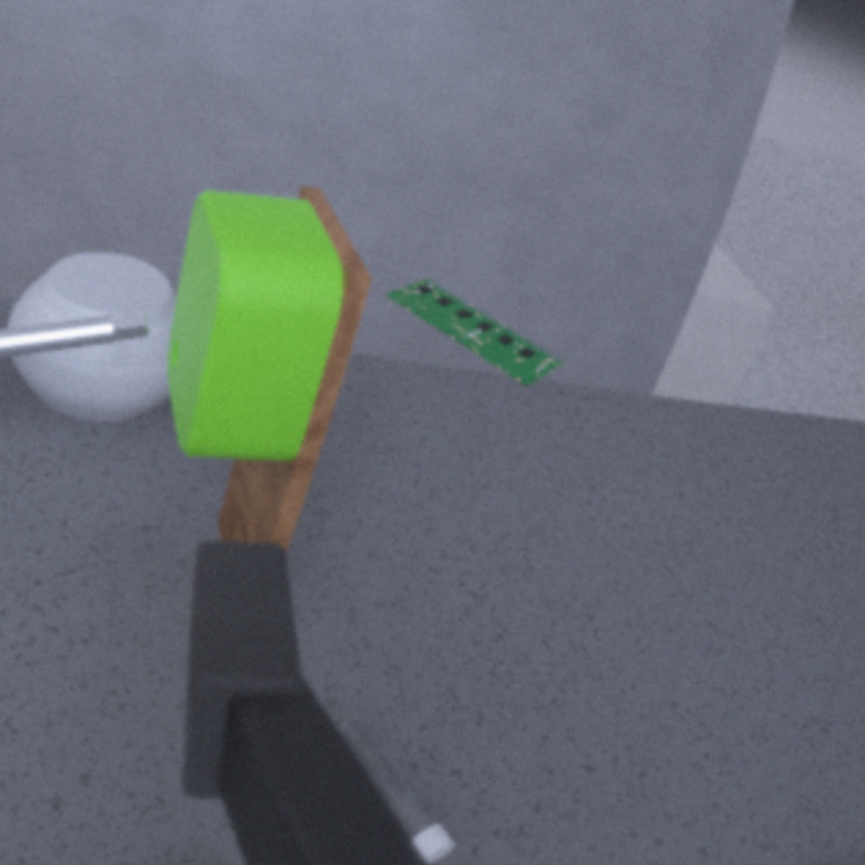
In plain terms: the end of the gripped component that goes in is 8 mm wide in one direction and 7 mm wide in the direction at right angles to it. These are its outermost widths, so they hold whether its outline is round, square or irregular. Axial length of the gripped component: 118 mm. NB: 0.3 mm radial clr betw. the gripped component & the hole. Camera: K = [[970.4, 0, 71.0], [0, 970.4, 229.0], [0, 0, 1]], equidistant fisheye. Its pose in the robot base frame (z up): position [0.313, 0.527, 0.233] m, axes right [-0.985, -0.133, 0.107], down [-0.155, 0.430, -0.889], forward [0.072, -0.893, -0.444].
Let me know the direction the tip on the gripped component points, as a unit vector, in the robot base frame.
[-0.96, -0.14, 0.26]
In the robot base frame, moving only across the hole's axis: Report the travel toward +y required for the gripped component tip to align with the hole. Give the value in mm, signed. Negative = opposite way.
0
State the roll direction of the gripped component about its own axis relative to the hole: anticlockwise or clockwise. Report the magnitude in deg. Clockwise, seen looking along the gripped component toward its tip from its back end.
Can't tell exactly from this view: probably between 12 degrees clockwise and 33 degrees anticlockwise. A closer look or another angle would help.
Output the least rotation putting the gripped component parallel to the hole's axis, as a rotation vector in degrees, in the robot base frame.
[2, -15, 0]
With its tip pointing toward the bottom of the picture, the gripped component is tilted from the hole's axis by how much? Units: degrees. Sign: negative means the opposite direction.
-12
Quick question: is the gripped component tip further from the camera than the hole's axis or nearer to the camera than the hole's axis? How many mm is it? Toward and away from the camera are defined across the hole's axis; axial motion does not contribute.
Can't tell exactly from this view: probably between 17 mm nearer and 2 mm further. A closer look or another angle would help.
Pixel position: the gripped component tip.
[147, 323]
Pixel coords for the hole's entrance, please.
[175, 353]
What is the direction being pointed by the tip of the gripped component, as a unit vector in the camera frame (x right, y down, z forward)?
[0.99, -0.14, -0.06]
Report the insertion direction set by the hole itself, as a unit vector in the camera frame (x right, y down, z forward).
[0.99, 0.09, 0.06]
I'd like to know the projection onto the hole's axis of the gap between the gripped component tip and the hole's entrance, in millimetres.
10 mm
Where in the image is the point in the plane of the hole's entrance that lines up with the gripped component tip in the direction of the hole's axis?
[180, 326]
